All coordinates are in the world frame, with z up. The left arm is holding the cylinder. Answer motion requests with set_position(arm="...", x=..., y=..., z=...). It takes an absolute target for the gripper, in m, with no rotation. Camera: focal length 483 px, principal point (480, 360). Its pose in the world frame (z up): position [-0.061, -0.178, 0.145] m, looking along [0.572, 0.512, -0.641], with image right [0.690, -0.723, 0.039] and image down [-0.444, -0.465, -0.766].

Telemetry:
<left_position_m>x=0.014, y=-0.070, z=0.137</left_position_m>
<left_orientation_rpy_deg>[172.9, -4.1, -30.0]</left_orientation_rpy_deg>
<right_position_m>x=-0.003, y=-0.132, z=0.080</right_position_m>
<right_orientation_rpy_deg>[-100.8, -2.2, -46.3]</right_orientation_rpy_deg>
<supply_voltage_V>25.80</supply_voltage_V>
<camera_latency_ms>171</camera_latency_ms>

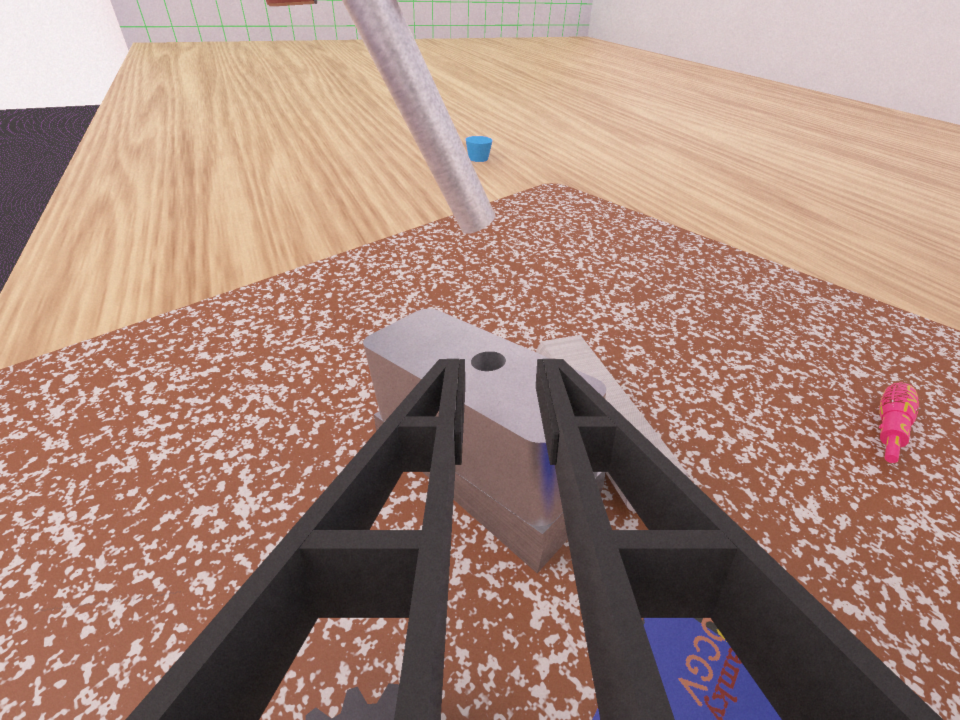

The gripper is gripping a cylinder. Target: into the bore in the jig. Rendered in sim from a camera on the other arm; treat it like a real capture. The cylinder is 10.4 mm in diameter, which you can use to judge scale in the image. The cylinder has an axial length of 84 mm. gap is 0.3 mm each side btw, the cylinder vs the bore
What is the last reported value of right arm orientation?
[-100.8, -2.2, -46.3]
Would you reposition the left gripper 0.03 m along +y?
set_position(arm="left", x=0.014, y=-0.040, z=0.137)
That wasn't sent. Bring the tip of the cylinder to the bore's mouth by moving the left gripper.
set_position(arm="left", x=0.007, y=-0.083, z=0.098)
